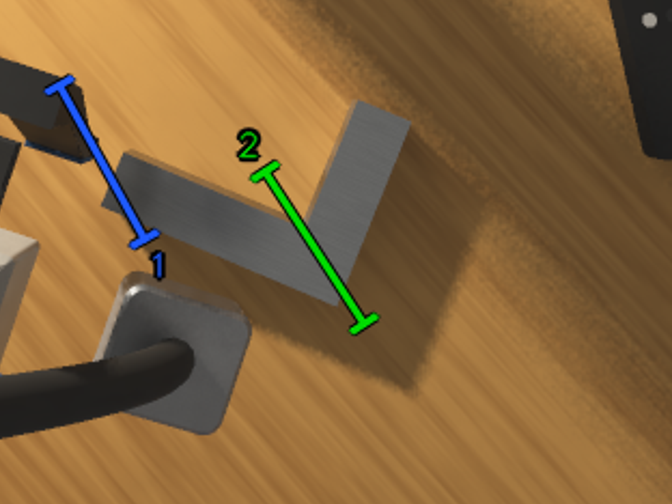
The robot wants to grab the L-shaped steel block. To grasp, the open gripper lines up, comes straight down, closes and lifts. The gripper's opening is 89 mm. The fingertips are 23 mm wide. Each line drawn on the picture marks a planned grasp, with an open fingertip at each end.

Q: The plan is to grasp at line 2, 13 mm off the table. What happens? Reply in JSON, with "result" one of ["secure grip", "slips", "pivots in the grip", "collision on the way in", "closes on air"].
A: {"result": "secure grip"}
